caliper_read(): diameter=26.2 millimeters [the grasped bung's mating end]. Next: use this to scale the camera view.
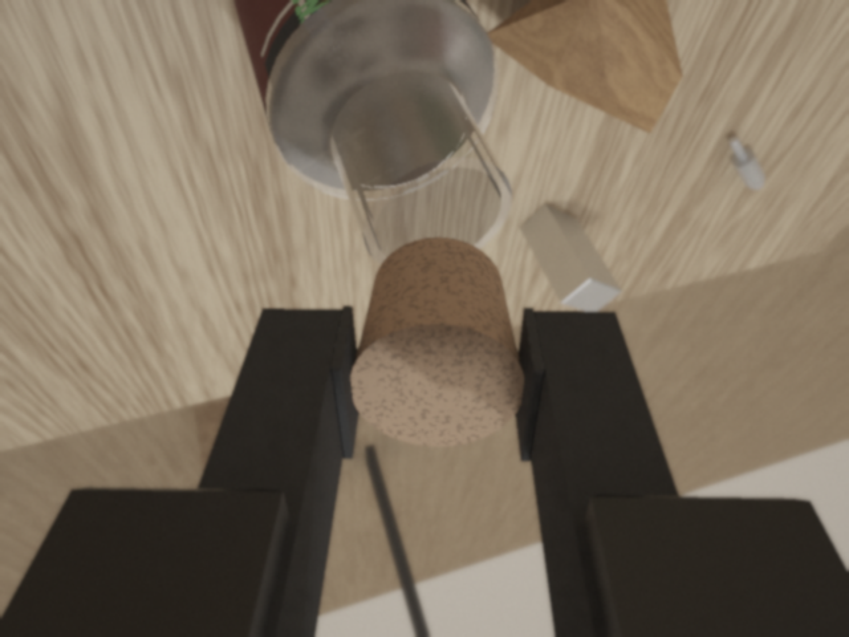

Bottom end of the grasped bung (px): (438, 292)
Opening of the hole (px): (439, 220)
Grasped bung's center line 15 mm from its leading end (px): (437, 344)
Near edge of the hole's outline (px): (421, 176)
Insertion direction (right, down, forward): [-0.31, -0.79, 0.53]
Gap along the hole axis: 14 mm
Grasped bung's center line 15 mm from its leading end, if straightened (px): (465, 356)
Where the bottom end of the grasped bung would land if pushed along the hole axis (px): (416, 240)
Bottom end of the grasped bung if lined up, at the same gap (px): (463, 272)

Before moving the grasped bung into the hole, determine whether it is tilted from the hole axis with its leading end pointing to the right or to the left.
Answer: Right

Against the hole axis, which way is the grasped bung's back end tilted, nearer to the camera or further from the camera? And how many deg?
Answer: 22° nearer

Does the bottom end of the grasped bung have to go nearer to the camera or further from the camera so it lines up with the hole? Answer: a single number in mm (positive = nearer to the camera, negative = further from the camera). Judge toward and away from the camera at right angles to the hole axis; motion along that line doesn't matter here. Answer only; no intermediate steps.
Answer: +3

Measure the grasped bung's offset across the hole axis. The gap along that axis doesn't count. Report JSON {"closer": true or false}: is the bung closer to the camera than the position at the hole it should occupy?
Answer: {"closer": false}
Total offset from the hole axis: 7 mm
